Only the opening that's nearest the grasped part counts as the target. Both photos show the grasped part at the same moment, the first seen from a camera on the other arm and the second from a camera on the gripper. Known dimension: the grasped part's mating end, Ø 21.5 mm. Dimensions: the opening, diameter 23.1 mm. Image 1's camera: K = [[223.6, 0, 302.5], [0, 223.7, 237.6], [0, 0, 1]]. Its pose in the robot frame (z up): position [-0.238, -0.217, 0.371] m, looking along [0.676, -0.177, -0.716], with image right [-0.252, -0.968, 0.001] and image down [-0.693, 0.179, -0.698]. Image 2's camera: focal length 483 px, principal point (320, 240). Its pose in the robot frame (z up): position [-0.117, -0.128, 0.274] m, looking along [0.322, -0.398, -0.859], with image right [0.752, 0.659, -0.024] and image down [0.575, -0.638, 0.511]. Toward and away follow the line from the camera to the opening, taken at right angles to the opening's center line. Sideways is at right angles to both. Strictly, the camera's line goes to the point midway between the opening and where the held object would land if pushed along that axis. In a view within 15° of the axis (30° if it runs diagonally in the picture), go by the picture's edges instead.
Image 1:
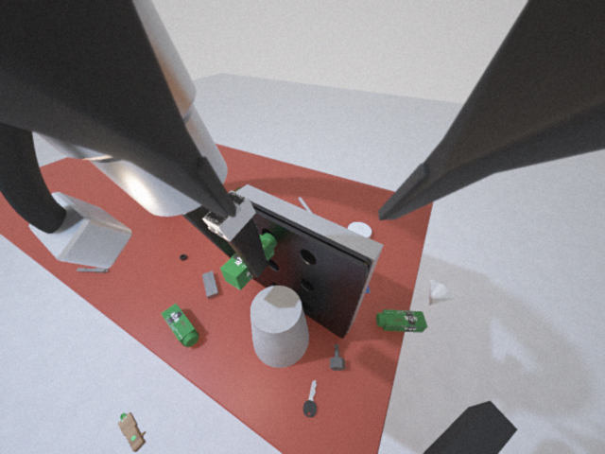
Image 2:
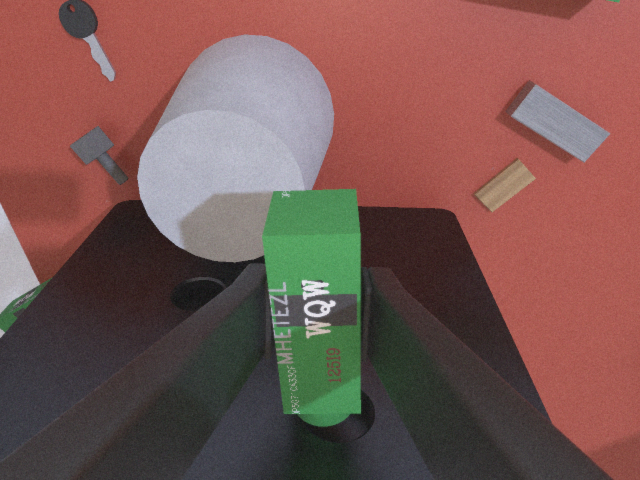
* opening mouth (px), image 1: (268, 236)
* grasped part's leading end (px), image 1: (270, 239)
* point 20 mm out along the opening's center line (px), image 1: (258, 245)
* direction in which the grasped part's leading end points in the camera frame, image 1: [0.53, -0.61, 0.60]
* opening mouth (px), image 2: (338, 410)
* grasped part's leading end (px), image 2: (324, 401)
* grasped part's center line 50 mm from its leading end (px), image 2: (317, 280)
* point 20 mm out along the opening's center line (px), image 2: (340, 367)
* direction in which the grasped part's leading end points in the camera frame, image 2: [0.04, 0.86, 0.51]
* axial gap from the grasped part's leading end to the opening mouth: 2 mm
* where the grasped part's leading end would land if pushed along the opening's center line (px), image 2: (323, 405)
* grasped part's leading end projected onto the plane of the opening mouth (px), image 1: (271, 238)
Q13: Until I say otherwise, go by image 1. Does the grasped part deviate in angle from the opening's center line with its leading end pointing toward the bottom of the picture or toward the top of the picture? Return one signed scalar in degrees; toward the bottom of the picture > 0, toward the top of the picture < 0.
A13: -3
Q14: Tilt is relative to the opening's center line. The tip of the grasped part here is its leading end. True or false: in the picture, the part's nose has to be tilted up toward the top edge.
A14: False
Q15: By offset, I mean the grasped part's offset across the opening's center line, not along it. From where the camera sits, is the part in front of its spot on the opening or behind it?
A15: in front
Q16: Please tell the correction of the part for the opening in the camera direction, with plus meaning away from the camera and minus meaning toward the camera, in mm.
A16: +1 mm
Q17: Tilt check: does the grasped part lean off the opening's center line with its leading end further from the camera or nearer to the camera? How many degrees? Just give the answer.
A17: further, 2 deg
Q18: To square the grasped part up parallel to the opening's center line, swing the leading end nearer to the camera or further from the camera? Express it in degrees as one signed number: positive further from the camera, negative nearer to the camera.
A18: -2
